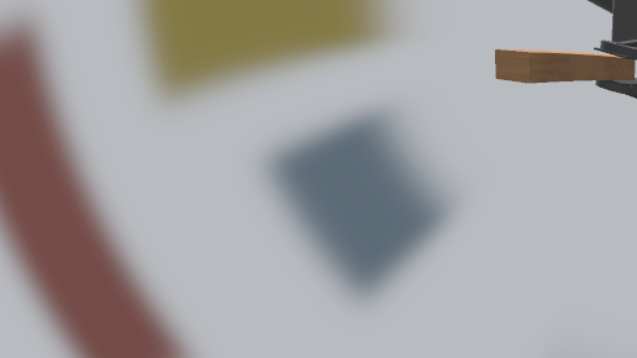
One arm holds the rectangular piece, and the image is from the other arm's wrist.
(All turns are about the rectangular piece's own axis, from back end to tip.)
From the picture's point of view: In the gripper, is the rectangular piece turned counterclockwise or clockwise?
counterclockwise
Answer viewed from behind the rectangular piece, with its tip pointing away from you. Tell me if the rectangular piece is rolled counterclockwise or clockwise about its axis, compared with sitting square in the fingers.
clockwise
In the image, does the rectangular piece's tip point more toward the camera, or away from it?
toward
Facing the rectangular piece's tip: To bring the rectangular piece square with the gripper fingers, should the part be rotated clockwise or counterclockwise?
clockwise
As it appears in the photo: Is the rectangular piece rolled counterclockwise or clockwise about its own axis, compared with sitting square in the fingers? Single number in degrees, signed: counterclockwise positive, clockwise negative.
7
